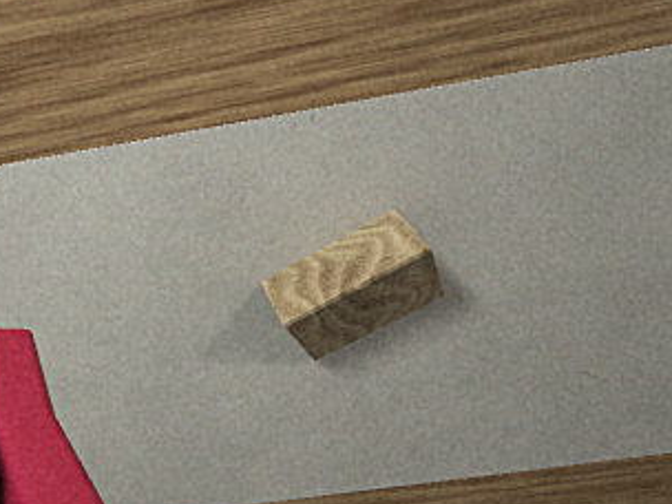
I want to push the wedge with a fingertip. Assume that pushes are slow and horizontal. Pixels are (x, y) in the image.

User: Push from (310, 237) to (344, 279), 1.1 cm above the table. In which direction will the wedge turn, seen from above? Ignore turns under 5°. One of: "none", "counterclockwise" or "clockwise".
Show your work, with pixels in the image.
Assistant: In the image, it goes mostly down.
The center of mass is at (353, 290).
The push's line passes through the center of mass.
Pushing down, through the center of mass, slides it with almost no turn.
Answer: none
